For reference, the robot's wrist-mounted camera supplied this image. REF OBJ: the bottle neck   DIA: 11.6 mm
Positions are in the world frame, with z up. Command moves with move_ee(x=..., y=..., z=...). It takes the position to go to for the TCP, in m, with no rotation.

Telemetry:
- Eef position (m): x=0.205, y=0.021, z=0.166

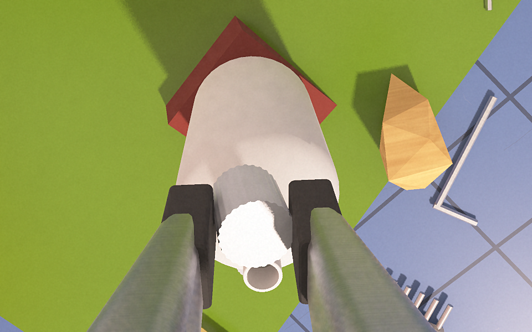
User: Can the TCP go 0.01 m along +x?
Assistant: move_ee(x=0.215, y=0.021, z=0.166)
